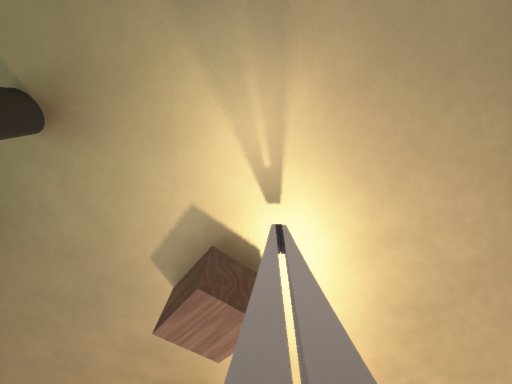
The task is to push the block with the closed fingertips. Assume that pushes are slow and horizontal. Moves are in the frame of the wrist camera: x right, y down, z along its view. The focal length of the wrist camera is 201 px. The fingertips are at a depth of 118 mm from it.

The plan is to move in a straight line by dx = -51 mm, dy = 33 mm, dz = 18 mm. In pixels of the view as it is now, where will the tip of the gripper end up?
[199, 271]

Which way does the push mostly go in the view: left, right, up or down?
left

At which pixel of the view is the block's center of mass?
[215, 304]

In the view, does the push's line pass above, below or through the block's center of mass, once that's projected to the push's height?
Above it

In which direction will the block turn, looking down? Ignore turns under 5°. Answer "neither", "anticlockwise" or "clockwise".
anticlockwise

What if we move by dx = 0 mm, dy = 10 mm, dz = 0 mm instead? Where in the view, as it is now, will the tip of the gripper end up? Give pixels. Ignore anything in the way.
[278, 244]

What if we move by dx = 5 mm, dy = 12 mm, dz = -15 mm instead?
[290, 255]
